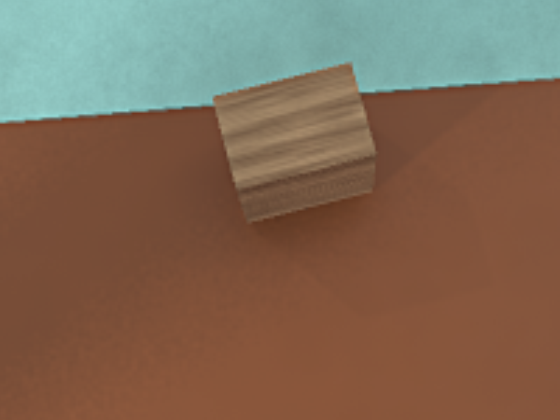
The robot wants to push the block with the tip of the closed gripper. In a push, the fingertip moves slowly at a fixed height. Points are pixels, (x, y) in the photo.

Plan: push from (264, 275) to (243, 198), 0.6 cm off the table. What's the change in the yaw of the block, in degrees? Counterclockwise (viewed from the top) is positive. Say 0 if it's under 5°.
-22
